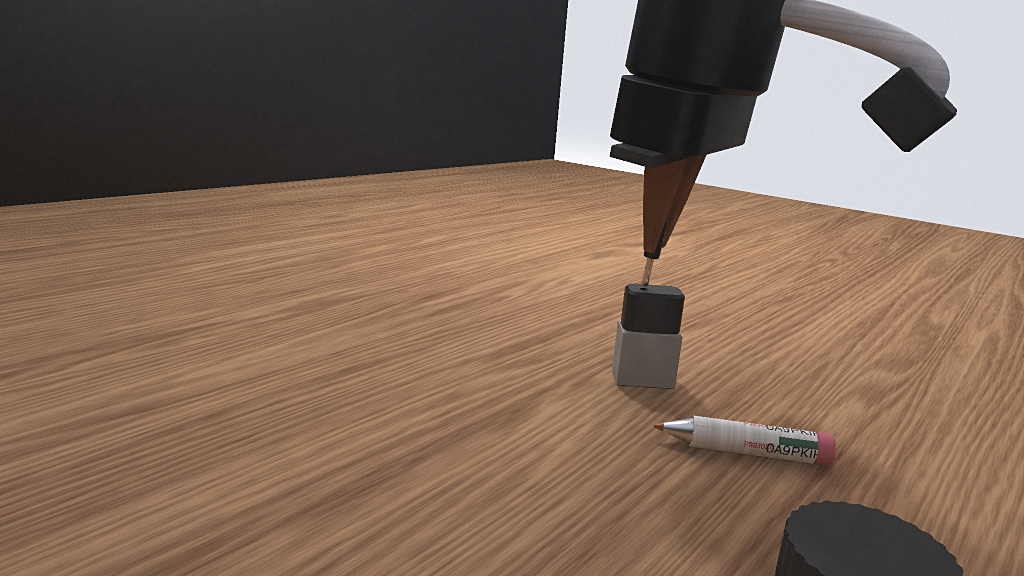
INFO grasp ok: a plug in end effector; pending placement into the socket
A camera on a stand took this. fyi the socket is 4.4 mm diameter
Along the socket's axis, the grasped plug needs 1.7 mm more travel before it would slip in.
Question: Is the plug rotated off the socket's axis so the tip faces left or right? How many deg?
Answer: 5.3° left

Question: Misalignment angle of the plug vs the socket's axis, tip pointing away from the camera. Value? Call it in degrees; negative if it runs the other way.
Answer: +4.6

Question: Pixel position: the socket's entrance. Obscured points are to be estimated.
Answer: [643, 289]

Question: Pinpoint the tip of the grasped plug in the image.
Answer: [644, 285]

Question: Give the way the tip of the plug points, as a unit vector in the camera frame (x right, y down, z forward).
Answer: [-0.15, 0.91, 0.38]

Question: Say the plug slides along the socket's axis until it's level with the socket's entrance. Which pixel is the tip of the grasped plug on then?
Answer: [644, 288]

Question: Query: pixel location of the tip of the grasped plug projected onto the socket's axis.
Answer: [644, 286]

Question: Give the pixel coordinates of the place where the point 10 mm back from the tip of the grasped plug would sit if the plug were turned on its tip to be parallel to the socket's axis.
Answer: [646, 268]

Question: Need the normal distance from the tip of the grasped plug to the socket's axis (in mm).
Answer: 2.0
